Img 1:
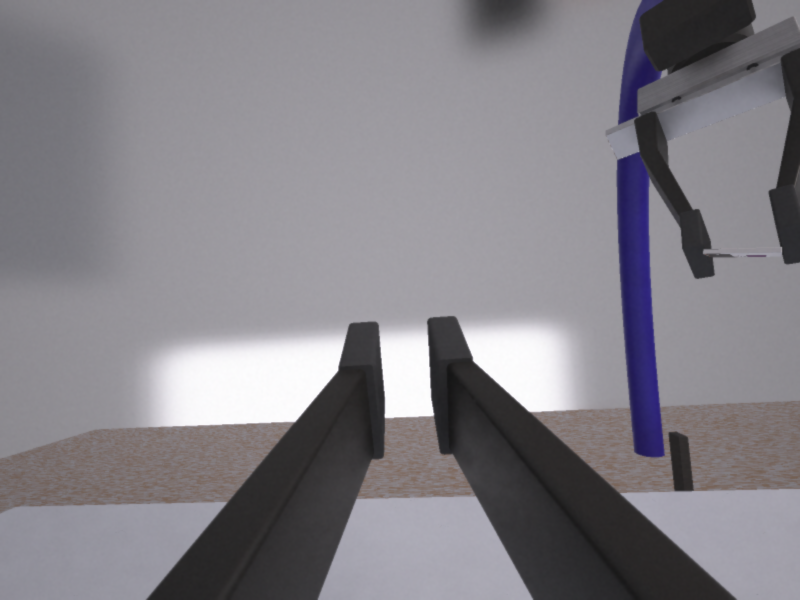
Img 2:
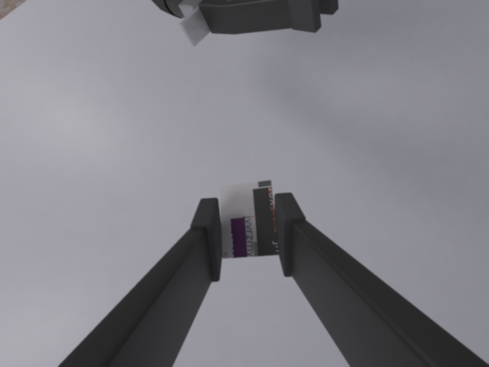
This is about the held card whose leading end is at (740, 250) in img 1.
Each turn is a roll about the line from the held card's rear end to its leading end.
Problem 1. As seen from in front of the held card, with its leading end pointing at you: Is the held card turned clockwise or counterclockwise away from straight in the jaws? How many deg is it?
12° clockwise
